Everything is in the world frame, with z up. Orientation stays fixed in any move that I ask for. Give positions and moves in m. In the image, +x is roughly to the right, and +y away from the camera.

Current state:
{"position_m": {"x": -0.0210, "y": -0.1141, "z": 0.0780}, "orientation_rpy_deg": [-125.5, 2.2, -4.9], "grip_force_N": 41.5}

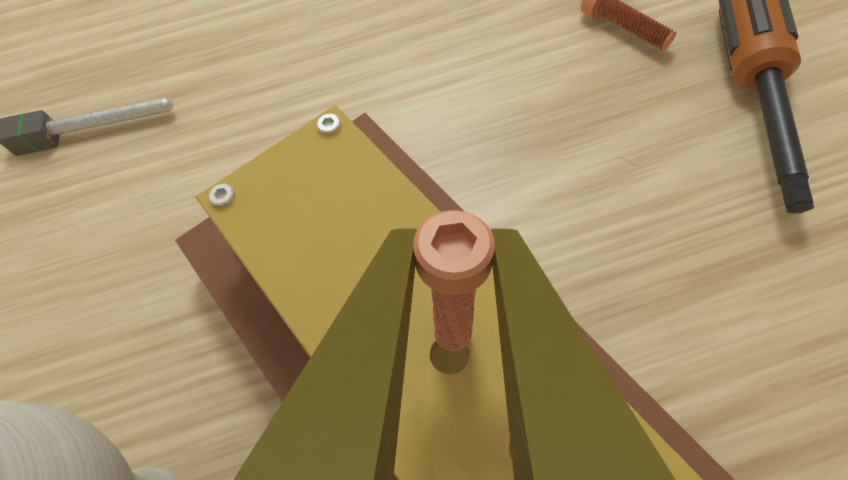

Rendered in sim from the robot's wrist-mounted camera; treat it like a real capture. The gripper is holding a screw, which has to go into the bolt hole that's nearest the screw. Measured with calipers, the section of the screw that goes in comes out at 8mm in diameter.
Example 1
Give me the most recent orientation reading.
[-125.5, 2.2, -4.9]
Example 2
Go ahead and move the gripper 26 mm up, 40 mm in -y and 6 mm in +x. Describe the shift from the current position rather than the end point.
{"x": 0.0060, "y": -0.0400, "z": 0.0260}
